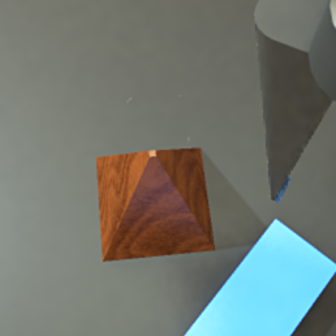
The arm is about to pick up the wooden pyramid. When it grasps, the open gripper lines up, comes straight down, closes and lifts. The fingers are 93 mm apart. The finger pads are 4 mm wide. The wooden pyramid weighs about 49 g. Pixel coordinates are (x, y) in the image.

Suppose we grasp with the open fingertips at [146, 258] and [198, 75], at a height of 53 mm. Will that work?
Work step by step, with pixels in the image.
Way in: clear.
The fingers overlap it by 5 mm from their tips.
They meet a corner or a slope.
That's too steep for friction to hold.
Answer: No
